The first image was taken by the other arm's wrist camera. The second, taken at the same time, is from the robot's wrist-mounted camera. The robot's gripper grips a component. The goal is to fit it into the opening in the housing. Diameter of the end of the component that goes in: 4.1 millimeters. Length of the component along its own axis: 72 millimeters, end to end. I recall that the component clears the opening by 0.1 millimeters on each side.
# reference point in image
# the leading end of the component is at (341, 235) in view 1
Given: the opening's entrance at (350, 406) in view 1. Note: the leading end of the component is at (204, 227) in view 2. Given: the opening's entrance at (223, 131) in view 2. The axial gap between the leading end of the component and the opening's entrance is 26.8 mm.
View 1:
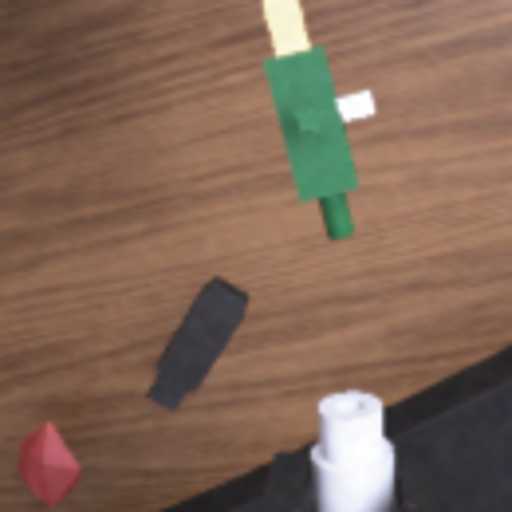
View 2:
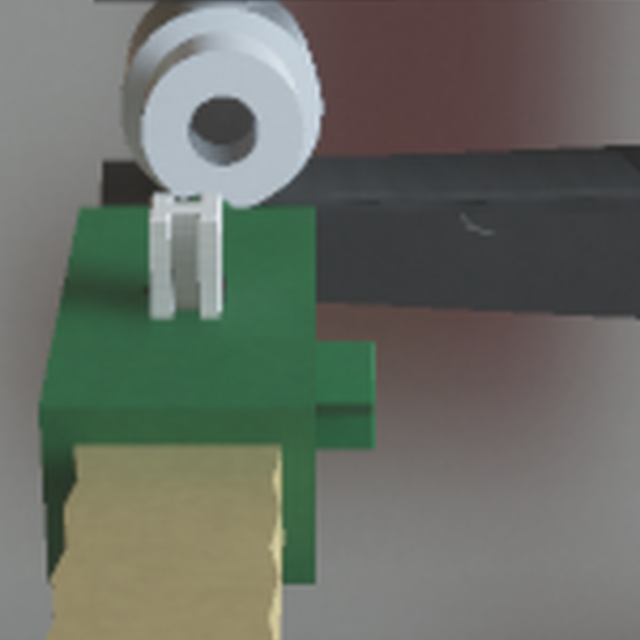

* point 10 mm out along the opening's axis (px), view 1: (347, 346)
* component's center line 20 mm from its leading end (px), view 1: (307, 102)
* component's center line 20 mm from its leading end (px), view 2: (187, 411)
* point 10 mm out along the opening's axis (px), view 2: (226, 161)
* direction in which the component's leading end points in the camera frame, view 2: [0.00, -0.47, 0.88]
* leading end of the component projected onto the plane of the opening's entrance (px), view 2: (201, 134)
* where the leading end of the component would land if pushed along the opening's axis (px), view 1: (348, 402)
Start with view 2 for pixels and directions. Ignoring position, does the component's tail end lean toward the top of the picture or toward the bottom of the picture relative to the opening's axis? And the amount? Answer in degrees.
11.4° down
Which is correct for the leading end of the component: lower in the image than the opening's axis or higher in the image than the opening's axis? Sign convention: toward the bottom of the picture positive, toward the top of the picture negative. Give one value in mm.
0.2
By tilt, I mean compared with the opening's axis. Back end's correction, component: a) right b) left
a
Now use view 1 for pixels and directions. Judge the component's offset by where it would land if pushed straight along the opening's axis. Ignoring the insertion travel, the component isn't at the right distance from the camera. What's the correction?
Bring it closer to the camera.
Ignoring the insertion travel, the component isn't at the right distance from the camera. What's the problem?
It's too far from the camera.
